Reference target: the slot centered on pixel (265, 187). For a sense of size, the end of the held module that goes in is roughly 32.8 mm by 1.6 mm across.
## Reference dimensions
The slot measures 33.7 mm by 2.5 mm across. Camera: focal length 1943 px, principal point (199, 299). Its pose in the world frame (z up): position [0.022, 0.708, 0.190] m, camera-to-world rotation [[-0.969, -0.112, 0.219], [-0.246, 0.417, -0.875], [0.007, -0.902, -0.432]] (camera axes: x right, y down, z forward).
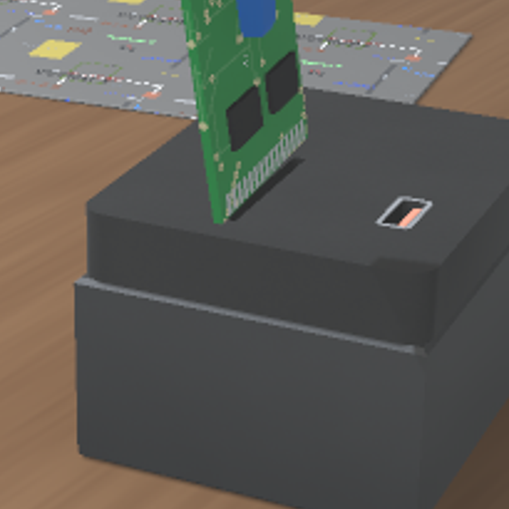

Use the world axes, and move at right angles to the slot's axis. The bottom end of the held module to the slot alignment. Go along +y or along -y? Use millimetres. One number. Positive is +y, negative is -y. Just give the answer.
-43.1
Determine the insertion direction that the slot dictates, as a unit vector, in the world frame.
[0.00, 0.00, -1.00]
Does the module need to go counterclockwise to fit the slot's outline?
Yes
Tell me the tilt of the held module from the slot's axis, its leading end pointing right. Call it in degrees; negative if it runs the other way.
8
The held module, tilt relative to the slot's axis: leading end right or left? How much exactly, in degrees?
8° right
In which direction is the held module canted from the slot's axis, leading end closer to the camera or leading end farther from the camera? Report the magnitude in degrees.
3° farther
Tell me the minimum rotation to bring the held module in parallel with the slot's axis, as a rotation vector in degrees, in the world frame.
[5, -7, 0]
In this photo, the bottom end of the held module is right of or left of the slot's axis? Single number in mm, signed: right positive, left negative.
-0.5
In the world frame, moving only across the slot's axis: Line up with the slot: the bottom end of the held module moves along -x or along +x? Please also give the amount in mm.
8.6 mm +x
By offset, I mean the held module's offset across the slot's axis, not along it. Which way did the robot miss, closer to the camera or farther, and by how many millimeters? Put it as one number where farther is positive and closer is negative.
-44.0 mm
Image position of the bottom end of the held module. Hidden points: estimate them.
(263, 179)
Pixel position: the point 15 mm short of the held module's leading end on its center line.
(251, 94)
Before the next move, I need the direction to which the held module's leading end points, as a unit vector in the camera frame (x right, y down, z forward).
[0.14, 0.87, 0.47]
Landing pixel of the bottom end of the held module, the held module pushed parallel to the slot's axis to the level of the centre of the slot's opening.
(260, 288)
